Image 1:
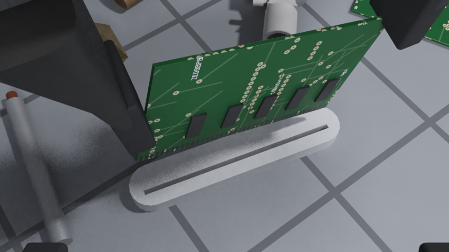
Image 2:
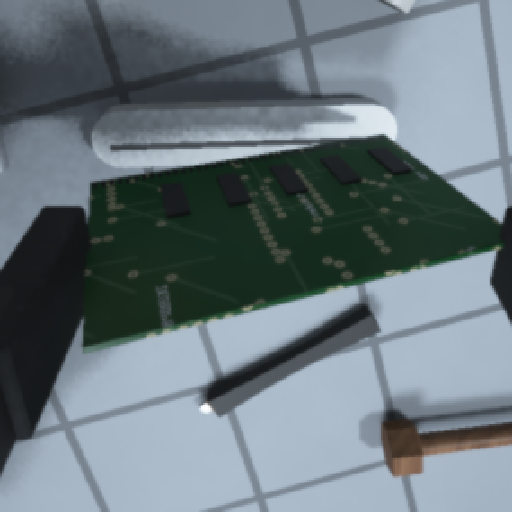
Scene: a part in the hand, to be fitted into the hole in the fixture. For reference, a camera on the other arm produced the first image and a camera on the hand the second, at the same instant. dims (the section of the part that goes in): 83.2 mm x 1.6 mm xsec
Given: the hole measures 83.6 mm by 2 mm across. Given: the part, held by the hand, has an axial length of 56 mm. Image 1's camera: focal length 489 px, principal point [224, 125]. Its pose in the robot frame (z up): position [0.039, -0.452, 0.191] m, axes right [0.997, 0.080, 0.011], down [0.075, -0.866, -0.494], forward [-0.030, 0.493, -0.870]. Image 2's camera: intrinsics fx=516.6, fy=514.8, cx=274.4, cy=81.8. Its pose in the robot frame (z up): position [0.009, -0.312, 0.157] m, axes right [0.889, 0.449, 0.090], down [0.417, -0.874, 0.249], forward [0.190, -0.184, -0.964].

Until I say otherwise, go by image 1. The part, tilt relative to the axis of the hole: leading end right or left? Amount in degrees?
left, 12 deg

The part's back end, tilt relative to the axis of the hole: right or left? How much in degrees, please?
right, 12 deg

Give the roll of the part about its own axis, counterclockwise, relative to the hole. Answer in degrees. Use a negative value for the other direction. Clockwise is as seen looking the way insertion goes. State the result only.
2

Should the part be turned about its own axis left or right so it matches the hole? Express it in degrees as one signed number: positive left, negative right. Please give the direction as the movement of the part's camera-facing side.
2

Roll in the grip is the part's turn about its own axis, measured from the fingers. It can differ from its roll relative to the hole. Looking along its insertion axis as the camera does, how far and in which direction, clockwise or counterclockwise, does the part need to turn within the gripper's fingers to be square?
It needs to turn 2° clockwise in the fingers.

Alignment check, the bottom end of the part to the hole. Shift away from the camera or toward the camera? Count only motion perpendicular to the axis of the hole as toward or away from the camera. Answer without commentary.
toward

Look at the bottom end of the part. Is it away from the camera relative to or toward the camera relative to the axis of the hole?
away

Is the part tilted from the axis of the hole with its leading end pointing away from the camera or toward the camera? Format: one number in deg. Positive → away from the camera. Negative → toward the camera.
-3

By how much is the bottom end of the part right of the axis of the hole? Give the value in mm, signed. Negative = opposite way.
-1.4
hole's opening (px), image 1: [239, 158]
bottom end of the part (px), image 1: [238, 131]
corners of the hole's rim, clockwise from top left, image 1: [147, 189], [323, 125], [325, 128], [148, 193]
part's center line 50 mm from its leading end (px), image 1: [280, 49]
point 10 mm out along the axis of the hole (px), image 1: [240, 147]
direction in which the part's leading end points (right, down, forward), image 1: [-0.23, 0.51, 0.83]
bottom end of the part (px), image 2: [249, 158]
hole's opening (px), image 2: [247, 143]
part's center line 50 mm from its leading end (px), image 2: [317, 270]
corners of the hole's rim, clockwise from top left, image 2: [114, 144], [373, 136], [373, 142], [115, 150]
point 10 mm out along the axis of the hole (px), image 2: [248, 155]
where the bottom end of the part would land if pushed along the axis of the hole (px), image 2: [246, 134]
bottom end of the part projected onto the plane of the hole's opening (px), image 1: [236, 152]
